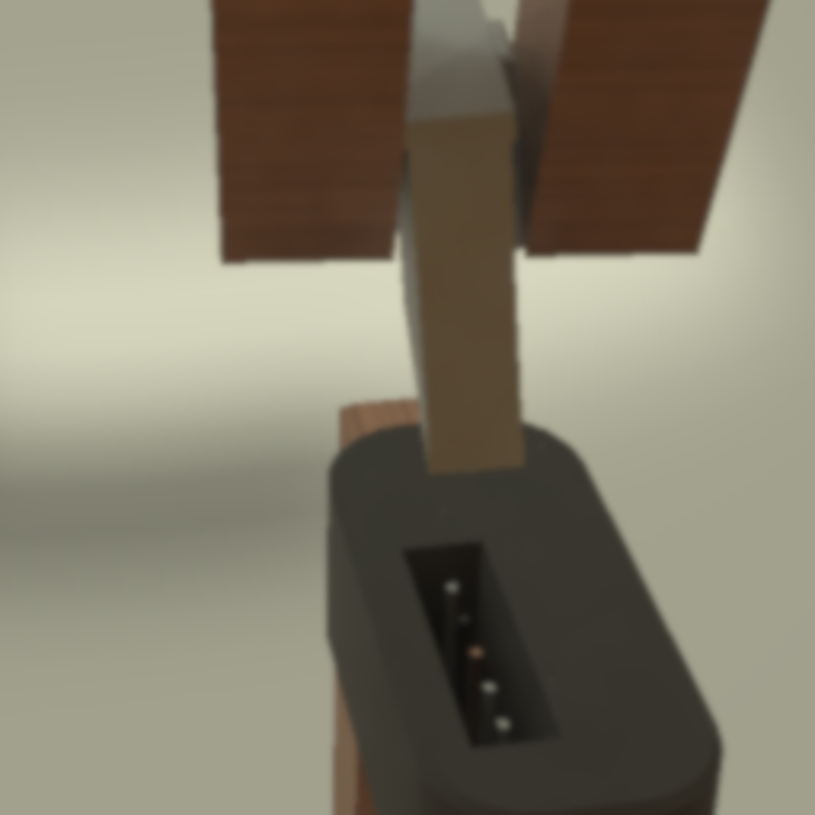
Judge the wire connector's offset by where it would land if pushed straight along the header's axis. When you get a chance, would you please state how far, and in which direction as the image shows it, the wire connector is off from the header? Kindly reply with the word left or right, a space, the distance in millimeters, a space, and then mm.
left 2 mm
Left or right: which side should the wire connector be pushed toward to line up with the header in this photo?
right
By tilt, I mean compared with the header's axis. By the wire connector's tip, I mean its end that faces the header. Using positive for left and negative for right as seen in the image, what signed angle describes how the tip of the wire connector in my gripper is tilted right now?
-5°
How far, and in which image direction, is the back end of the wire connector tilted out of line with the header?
5° to the left
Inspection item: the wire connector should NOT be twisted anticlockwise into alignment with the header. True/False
False
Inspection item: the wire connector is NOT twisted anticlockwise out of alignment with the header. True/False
True
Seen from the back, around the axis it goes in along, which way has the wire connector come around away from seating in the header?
Clockwise
